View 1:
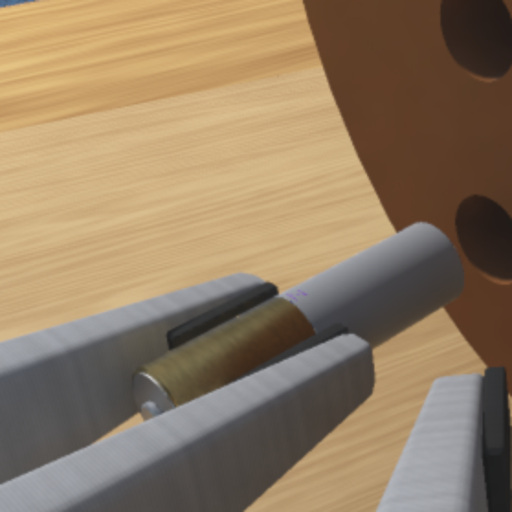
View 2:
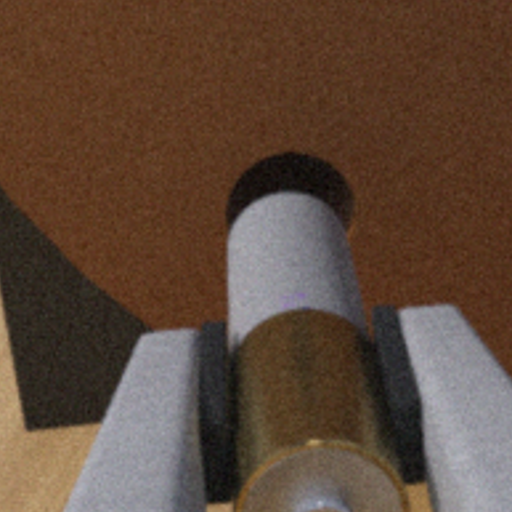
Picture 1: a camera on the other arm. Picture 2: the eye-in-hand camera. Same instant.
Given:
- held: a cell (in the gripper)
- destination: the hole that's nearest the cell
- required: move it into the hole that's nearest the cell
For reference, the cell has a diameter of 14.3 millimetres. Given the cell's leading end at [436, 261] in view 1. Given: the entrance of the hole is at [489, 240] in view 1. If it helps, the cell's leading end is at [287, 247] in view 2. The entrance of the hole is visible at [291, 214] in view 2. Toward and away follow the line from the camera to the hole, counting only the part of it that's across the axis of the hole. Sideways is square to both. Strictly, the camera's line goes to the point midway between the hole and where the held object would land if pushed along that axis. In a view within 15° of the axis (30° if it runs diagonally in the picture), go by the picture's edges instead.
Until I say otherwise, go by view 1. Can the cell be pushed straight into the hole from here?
Not yet. Shift the cell 1 mm toward the bottom of the picture. Then slide it straight in.
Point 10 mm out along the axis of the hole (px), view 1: [447, 263]
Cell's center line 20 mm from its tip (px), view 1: [340, 315]
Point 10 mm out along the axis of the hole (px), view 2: [295, 247]
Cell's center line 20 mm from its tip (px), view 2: [298, 331]
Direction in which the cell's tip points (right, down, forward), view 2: [-0.06, -0.30, 0.95]
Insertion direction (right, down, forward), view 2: [-0.06, -0.29, 0.96]
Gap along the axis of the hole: 12 mm
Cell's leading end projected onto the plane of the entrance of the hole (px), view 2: [283, 208]
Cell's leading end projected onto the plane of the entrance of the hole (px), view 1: [485, 234]
